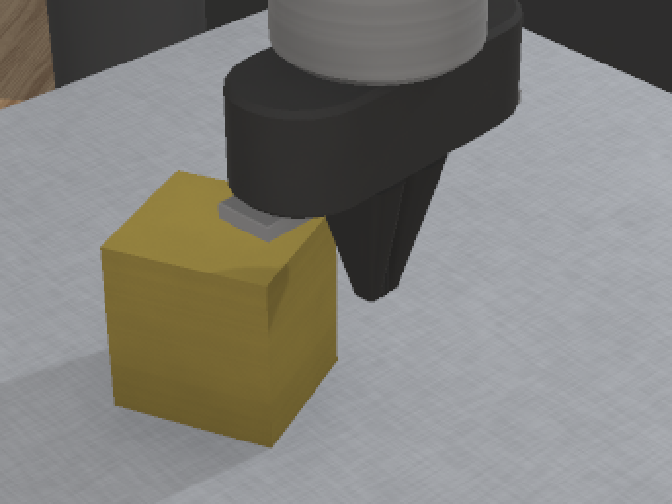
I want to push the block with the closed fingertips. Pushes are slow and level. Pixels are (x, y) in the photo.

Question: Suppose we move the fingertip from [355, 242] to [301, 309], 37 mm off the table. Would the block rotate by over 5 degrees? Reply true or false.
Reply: true
